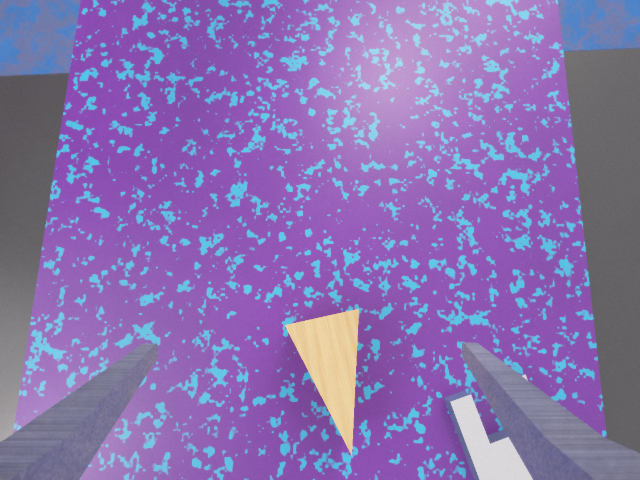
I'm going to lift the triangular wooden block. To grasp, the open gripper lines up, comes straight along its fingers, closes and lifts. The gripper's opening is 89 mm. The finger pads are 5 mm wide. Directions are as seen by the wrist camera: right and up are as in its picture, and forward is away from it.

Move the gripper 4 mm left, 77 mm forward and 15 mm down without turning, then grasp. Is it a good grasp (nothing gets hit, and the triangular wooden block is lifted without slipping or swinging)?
Yes.

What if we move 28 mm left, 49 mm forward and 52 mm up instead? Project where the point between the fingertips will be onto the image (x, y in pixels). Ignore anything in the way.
[244, 192]

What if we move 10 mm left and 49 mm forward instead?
[288, 316]

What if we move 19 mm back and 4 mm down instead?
[308, 386]

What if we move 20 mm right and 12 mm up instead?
[379, 307]
